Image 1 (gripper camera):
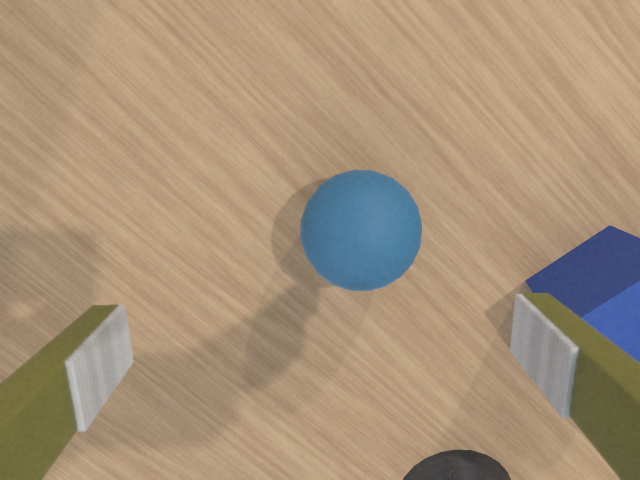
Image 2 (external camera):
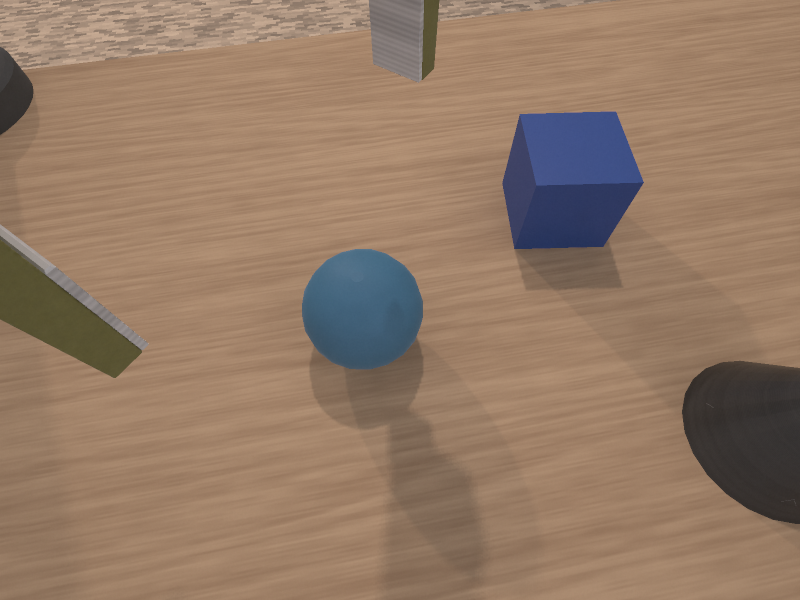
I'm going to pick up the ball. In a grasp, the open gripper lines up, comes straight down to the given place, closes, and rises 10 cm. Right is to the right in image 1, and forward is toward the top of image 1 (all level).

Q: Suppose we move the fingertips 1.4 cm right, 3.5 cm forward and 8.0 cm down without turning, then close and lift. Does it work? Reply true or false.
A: false

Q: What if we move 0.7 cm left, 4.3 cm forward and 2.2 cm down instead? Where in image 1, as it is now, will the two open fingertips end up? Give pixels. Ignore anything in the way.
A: [114, 134] and [467, 125]

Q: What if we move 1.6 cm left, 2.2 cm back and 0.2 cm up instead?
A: [70, 423] and [440, 412]

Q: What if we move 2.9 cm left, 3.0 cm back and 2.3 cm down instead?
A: [67, 390] and [370, 382]

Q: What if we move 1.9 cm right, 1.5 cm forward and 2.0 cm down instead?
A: [223, 244] and [558, 235]
